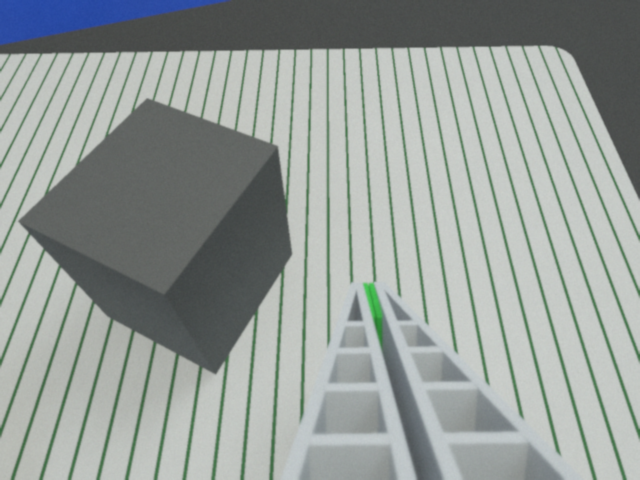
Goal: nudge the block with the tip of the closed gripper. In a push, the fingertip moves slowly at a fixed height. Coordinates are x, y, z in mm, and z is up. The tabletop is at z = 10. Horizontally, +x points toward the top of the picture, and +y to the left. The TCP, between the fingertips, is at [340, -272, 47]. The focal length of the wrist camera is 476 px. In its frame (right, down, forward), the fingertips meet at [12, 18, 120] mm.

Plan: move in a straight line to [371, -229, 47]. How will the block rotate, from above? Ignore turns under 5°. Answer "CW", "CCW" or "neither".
CCW

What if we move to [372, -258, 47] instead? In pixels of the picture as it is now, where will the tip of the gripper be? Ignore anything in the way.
[314, 208]
